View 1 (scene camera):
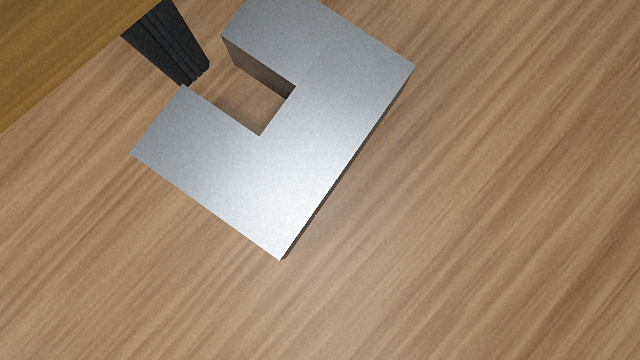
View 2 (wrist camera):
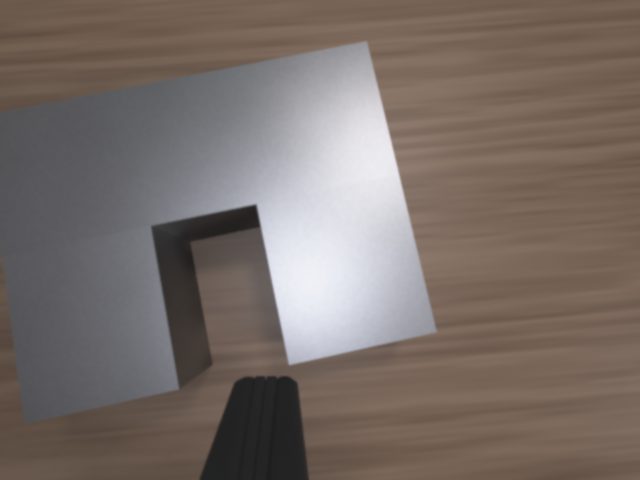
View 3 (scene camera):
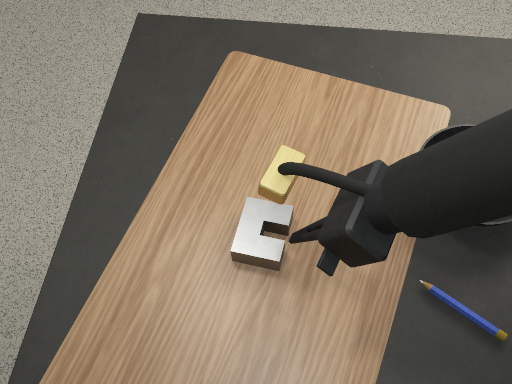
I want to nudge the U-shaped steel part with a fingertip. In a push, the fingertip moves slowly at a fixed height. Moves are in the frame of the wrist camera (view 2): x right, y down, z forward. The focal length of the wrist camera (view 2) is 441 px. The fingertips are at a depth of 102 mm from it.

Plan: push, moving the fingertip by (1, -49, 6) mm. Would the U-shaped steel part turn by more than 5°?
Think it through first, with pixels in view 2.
The push goes from (266, 383) to (271, 177).
In view 2, it goes mostly up.
The center of mass is at (218, 221). Projected to the push's height, it's at (222, 224).
The push's line passes right of the center of mass.
Pushing up, right of the center of mass, turns it counterclockwise.
Answer: Yes.
